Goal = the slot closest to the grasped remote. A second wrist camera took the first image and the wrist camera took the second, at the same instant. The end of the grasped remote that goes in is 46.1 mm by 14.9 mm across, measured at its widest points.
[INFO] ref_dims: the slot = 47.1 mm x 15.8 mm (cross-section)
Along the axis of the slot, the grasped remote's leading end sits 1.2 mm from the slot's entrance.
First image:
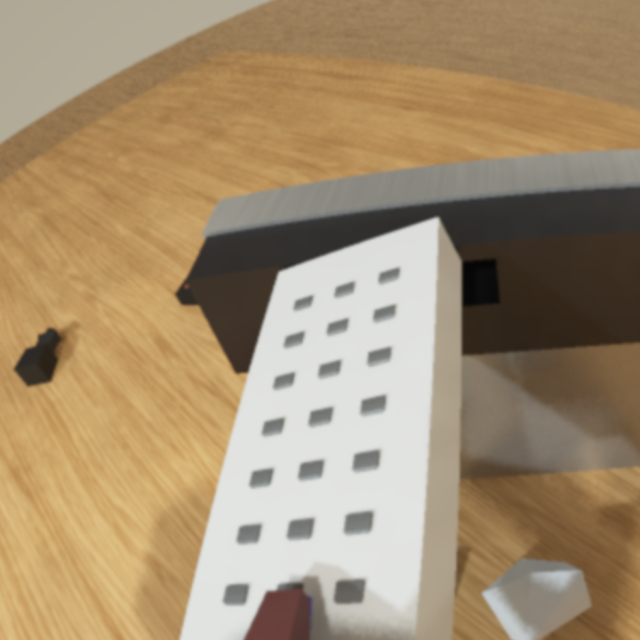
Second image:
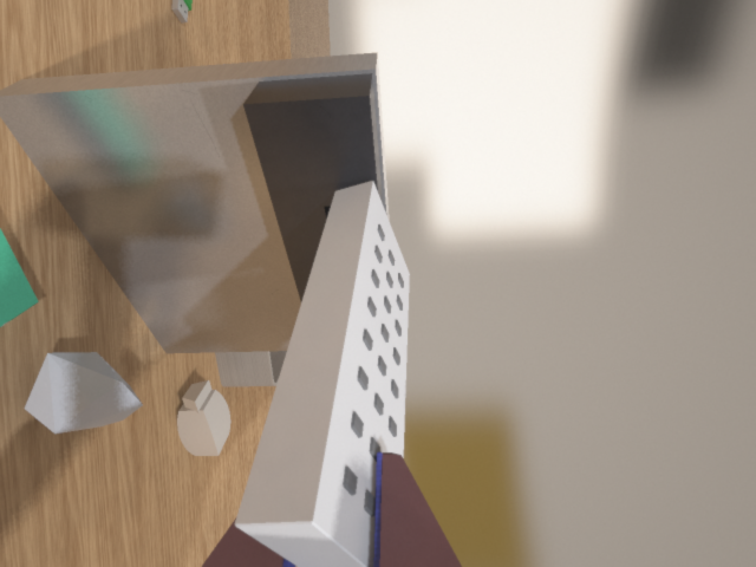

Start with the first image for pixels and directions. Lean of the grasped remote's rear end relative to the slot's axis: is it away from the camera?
yes
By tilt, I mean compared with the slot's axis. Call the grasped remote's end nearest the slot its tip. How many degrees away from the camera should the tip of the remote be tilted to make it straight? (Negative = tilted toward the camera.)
3.0°
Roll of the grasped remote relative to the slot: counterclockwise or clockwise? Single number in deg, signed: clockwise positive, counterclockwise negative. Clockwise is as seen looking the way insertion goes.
-15.1
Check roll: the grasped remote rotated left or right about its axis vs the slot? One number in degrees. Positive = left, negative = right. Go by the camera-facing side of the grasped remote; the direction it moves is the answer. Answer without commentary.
15.1
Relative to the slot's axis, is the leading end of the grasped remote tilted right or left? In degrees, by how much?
right, 0.6 degrees
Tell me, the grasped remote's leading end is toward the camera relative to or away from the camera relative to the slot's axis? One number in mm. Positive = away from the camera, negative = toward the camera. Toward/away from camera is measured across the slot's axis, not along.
-7.7
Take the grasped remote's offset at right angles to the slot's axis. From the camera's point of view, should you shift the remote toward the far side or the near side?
The far side
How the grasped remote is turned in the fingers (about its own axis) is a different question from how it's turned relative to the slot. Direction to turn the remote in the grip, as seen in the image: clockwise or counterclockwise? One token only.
clockwise
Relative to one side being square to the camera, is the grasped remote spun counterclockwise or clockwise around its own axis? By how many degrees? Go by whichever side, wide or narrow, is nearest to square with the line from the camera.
counterclockwise, 34.5 degrees
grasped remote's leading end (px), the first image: [367, 265]
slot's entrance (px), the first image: [411, 289]
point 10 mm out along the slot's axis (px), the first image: [409, 314]
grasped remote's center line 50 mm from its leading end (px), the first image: [342, 425]
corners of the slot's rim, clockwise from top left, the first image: [320, 276], [496, 258], [500, 303], [334, 318]
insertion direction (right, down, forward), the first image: [0.10, -0.75, 0.65]
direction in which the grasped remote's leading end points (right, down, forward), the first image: [0.11, -0.78, 0.61]
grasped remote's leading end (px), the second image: [375, 235]
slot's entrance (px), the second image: [351, 253]
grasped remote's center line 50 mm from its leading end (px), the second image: [361, 329]
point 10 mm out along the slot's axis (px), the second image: [349, 268]
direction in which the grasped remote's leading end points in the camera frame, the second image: [0.08, -0.67, 0.74]
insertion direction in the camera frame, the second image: [0.03, -0.69, 0.72]
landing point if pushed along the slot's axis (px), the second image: [375, 233]
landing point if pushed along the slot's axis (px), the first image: [368, 262]
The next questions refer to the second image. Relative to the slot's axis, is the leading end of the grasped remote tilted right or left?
right
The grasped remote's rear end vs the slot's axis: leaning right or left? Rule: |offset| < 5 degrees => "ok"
ok
